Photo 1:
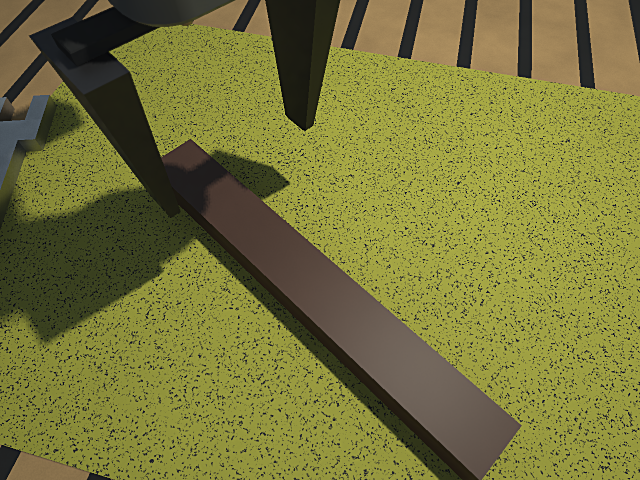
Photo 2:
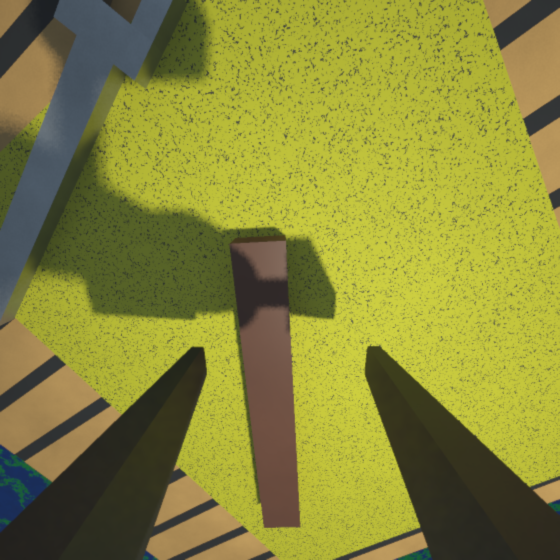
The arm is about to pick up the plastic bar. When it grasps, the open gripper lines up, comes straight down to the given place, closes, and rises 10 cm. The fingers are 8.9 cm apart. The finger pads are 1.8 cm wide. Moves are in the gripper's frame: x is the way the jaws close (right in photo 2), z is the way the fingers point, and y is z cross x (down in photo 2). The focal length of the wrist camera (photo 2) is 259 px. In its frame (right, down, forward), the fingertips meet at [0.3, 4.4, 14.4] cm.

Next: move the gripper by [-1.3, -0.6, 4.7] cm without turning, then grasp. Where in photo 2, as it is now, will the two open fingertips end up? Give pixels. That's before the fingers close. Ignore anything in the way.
[205, 313] and [328, 312]

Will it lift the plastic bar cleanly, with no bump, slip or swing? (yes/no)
yes

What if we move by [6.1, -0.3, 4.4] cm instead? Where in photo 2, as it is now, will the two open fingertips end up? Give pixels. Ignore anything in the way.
[308, 318] and [434, 317]

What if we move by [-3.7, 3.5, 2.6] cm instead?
[168, 379] and [295, 379]

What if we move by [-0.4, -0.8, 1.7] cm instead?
[205, 331] and [351, 331]
